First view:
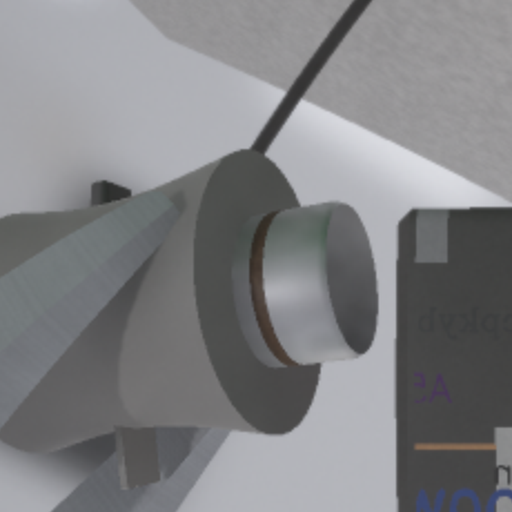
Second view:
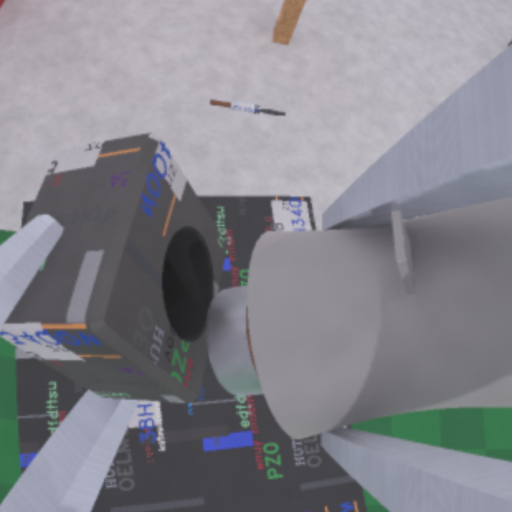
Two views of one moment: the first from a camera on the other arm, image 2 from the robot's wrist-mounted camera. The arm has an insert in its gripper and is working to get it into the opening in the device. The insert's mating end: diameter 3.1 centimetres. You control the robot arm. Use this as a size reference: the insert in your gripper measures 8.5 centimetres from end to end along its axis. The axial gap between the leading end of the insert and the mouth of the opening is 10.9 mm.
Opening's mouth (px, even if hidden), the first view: [419, 338]
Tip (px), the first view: [354, 278]
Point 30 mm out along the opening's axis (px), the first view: [283, 339]
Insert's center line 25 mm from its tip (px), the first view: [241, 295]
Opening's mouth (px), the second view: [190, 284]
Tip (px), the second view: [230, 343]
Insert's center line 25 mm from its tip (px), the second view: [312, 330]
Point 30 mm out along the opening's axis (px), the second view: [289, 281]
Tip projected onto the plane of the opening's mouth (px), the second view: [196, 342]
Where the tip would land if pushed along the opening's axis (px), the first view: [409, 277]

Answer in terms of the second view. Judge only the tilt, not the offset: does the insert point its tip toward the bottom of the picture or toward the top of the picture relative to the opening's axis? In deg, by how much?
8° down

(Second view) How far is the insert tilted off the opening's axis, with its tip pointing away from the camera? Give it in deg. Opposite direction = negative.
2

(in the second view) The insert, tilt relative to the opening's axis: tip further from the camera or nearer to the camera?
Further

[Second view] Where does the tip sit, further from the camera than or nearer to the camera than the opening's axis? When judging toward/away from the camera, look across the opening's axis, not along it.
Further

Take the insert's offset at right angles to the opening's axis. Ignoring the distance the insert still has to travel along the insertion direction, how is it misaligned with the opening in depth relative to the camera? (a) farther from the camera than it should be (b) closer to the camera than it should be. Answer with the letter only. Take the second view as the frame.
a
